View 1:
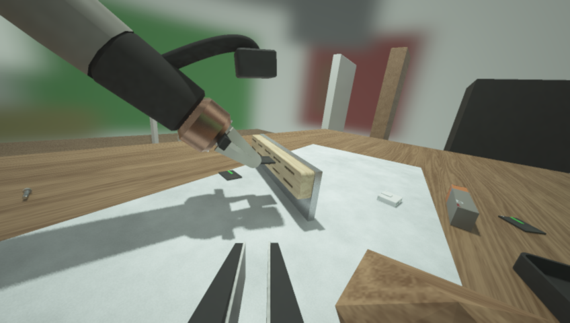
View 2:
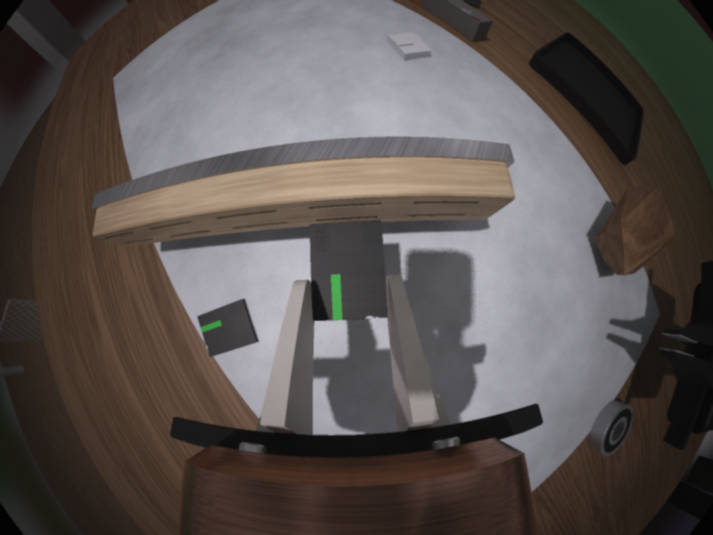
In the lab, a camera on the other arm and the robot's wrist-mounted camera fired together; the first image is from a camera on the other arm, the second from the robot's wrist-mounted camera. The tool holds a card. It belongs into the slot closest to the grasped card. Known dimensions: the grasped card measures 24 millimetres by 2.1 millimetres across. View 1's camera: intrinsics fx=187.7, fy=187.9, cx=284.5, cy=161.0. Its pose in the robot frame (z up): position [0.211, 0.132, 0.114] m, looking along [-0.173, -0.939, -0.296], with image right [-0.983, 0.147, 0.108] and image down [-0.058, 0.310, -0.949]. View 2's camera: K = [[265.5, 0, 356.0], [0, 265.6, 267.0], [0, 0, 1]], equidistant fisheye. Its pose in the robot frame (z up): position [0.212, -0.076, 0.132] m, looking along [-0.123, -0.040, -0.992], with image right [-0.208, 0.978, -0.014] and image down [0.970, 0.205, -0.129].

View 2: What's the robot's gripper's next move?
It's lined up and straight, so push it straight in.
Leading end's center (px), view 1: (272, 159)
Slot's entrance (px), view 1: (276, 159)
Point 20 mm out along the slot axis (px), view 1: (261, 160)
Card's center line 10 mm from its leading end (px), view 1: (264, 160)
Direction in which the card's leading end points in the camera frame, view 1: [0.91, -0.02, 0.41]
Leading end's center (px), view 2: (345, 222)
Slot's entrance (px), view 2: (344, 205)
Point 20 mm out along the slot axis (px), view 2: (347, 263)
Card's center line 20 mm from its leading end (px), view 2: (348, 282)
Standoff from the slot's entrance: 6.0 mm
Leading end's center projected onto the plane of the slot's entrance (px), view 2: (344, 205)
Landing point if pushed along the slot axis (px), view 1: (276, 159)
